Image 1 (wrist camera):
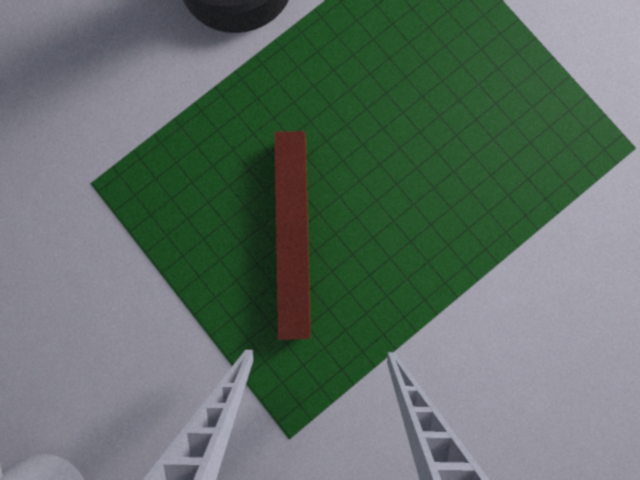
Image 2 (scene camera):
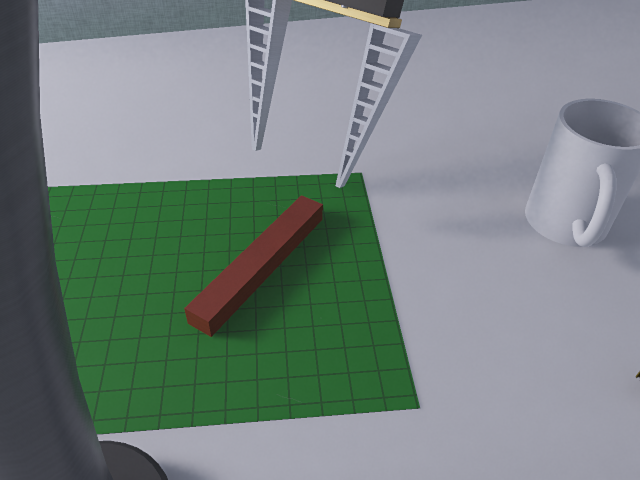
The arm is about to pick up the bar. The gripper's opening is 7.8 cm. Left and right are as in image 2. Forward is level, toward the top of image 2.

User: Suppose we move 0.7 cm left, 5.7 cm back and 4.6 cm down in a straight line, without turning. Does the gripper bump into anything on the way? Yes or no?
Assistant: Yes
